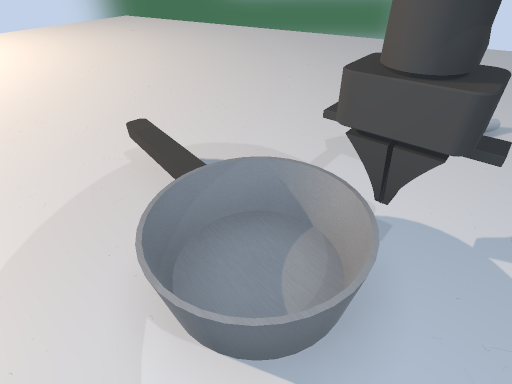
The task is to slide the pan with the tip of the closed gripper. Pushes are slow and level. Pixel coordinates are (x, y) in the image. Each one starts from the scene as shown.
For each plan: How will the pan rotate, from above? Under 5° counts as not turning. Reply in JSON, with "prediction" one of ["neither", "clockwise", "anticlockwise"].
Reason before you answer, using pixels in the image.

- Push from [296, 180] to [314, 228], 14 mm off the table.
Center of mass: [249, 243]
Looking along the push, its line passes 51 mm left of the center of mass.
Pushing on the left turns it clockwise.
Answer: {"prediction": "clockwise"}

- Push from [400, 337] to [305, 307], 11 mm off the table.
Center of mass: [249, 243]
Looking along the push, its line passes 31 mm left of the center of mass.
Pushing on the left turns it clockwise.
Answer: {"prediction": "clockwise"}

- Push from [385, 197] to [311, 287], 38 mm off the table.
Center of mass: [249, 243]
Looking along the push, its line passes 60 mm left of the center of mass.
Pushing on the left turns it clockwise.
Answer: {"prediction": "clockwise"}
